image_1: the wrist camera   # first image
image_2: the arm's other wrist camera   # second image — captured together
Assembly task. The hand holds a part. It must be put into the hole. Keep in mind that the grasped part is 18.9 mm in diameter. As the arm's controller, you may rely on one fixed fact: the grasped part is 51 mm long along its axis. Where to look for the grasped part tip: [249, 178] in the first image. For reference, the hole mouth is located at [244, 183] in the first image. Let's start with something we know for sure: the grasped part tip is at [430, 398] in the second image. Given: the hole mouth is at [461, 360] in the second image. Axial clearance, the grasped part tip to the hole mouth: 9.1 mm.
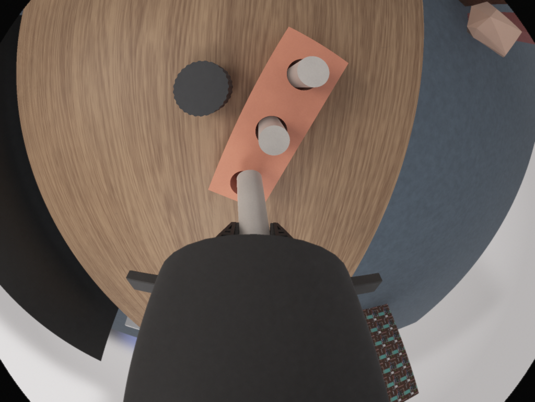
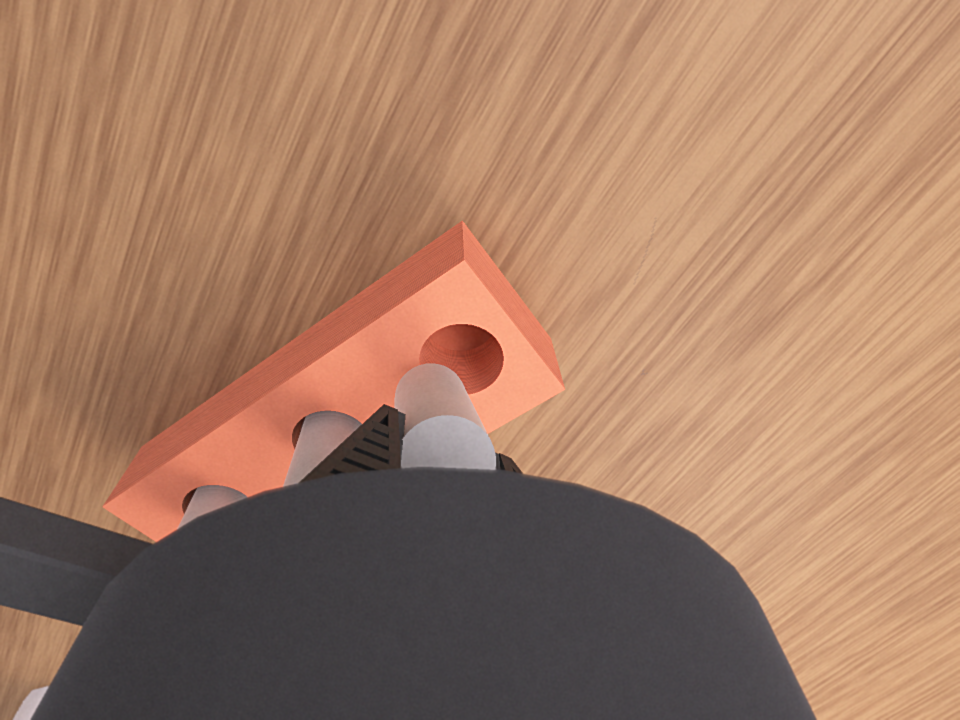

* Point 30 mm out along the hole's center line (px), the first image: [241, 204]
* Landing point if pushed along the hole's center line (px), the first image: [249, 173]
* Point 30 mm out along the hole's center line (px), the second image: [463, 429]
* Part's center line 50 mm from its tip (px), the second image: [445, 463]
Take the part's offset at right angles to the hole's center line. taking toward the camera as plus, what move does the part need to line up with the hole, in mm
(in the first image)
-10 mm
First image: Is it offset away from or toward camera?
Toward
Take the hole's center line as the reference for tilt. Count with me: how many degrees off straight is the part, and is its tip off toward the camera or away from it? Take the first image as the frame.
21.1 degrees, toward the camera.
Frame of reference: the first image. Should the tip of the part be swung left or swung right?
It should be swung right.
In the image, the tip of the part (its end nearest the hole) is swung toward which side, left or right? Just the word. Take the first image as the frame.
left
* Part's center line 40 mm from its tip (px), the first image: [253, 225]
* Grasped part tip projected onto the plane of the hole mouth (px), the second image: [431, 378]
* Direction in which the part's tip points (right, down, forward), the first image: [-0.13, -0.81, 0.57]
